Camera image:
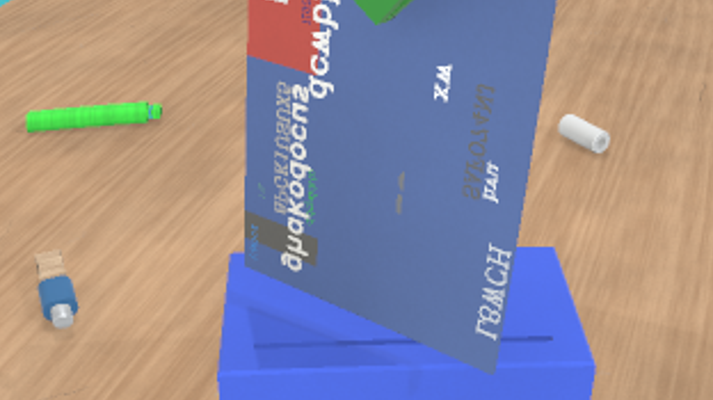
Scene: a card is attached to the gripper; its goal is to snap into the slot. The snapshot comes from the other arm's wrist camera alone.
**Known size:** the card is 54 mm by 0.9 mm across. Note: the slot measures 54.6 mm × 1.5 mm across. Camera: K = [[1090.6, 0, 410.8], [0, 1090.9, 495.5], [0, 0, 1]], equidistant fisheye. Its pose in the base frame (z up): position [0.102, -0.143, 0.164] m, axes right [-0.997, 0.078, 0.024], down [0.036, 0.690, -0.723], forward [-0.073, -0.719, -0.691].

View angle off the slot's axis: 54°
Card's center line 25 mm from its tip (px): [372, 192]
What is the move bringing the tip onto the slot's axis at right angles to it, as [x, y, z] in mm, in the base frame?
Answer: [-7.6, 0.5, 0.0]
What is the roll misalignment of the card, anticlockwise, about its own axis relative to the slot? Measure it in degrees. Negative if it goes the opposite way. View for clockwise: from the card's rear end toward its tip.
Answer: -37
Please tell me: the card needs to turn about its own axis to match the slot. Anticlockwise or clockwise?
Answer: Anticlockwise
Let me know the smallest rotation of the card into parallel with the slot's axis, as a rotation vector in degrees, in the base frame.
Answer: [0, 4, 0]
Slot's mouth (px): [404, 341]
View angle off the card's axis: 56°
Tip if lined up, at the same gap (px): [405, 316]
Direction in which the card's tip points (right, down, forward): [-0.09, 0.73, 0.68]
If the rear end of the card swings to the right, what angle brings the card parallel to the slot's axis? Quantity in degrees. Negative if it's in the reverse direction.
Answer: -4
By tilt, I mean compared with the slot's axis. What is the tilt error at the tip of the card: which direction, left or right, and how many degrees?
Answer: Left, 4°
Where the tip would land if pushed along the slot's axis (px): [362, 341]
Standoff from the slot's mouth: 5.4 mm
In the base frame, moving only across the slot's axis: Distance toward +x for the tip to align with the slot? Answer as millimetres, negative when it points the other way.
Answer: -7.6
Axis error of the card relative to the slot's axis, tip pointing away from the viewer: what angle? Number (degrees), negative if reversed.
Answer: 0
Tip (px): [362, 316]
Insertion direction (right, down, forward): [-0.02, 0.72, 0.69]
